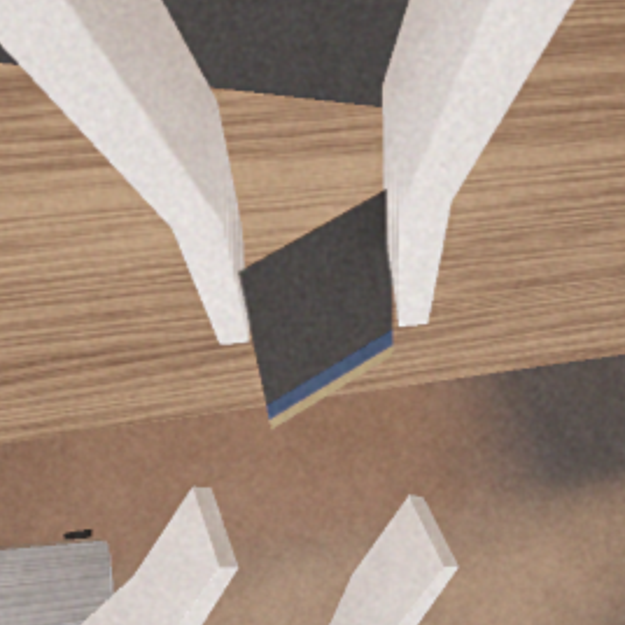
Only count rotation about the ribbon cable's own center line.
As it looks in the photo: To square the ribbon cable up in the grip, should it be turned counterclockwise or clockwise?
clockwise
